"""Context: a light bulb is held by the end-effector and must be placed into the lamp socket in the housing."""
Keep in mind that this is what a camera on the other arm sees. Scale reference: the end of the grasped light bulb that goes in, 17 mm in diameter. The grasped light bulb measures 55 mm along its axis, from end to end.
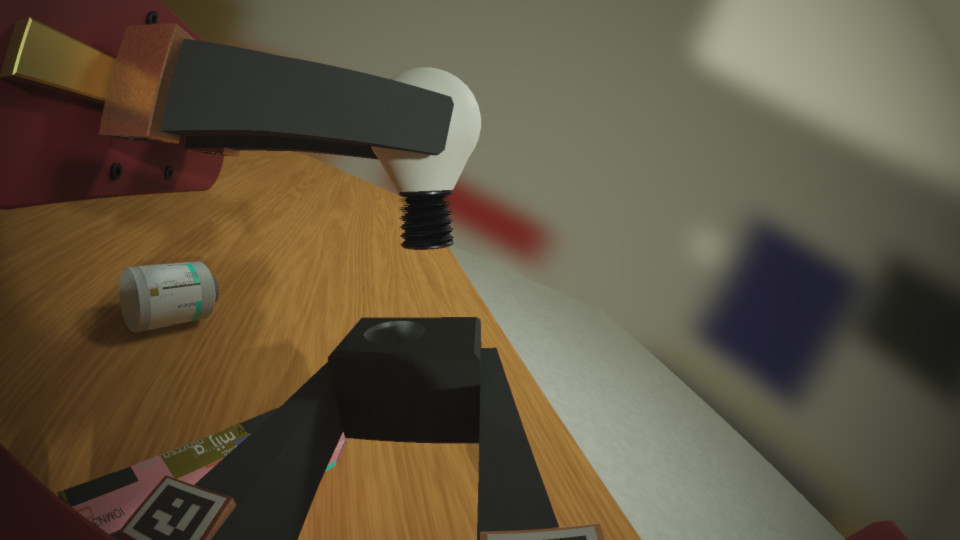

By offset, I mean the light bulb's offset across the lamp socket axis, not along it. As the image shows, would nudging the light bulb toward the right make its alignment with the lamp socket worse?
Yes

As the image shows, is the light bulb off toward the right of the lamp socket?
Yes

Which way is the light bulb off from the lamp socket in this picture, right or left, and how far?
Right, 12 mm

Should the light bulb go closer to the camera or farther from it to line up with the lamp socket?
Closer
